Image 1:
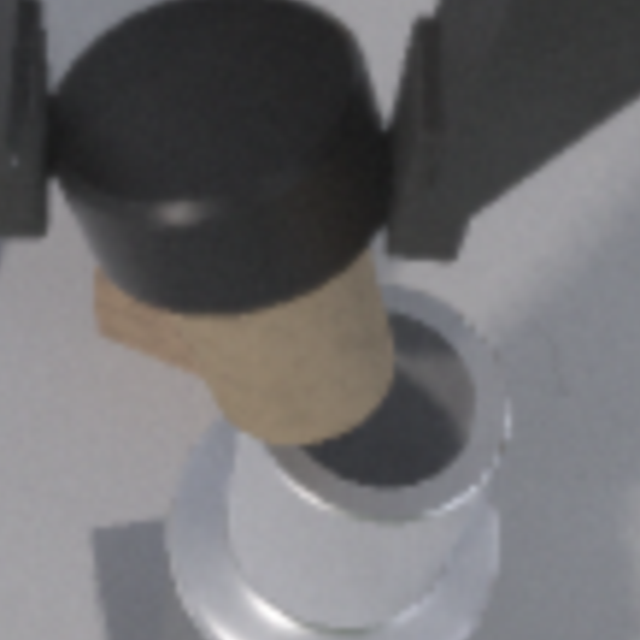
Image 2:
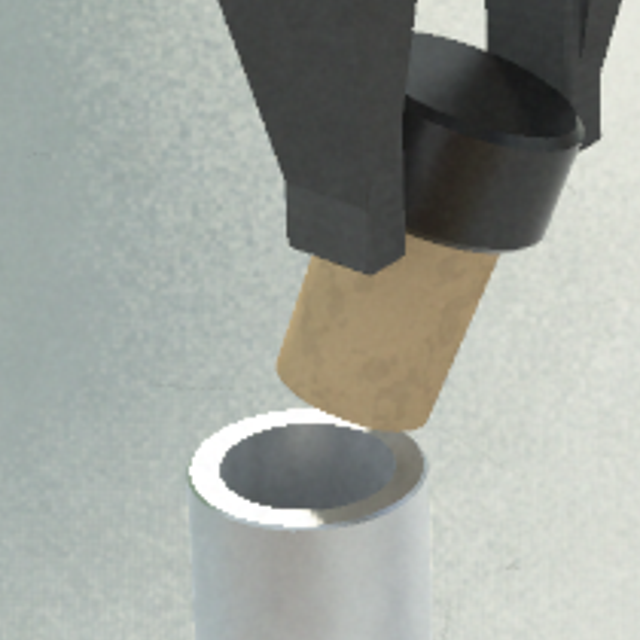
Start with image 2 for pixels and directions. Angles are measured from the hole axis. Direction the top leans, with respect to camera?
Away from the camera.

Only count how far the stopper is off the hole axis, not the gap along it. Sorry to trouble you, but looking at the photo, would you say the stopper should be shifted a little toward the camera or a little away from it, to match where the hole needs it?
toward

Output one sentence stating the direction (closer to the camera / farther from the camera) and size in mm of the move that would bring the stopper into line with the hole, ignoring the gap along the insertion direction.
Move it 5.8 mm closer to the camera.

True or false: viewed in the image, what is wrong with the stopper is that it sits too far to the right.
True

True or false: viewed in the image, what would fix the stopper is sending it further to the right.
False

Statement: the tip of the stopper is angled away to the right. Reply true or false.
false

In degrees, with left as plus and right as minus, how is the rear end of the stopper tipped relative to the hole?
-21°
